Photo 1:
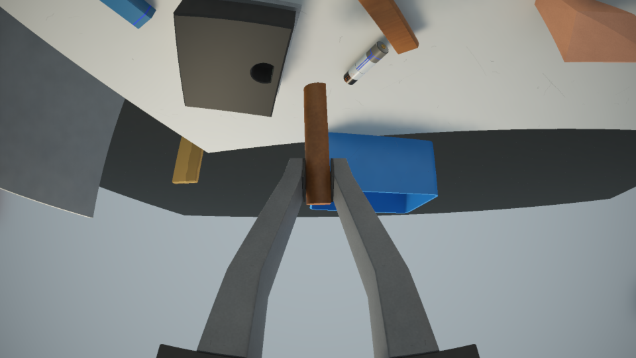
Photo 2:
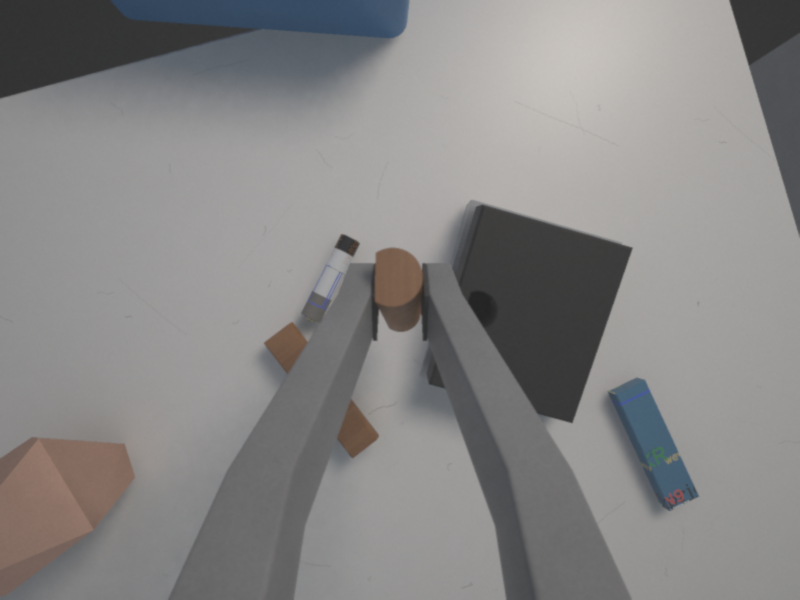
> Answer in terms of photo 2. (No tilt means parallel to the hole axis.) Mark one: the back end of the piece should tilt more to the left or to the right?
right

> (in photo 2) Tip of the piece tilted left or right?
Right

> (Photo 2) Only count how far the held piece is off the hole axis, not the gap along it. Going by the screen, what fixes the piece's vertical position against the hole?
Bring it lower

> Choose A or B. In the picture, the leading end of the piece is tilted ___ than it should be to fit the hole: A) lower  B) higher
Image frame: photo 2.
A

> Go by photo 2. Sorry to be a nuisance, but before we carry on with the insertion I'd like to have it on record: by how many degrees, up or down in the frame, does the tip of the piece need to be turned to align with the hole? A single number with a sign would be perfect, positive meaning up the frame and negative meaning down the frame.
+17°

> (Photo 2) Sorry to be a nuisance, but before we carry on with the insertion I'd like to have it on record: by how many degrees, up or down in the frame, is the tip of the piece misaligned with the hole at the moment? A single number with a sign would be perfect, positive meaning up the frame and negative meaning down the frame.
-17°

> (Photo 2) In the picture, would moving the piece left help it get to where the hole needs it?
No

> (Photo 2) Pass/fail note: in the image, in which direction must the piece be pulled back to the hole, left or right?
Right

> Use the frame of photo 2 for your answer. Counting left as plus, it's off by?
34 mm

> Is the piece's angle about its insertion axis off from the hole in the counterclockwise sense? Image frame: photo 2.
Yes.

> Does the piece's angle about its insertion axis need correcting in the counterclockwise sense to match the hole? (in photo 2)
No.

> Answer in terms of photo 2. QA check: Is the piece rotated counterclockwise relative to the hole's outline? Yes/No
Yes
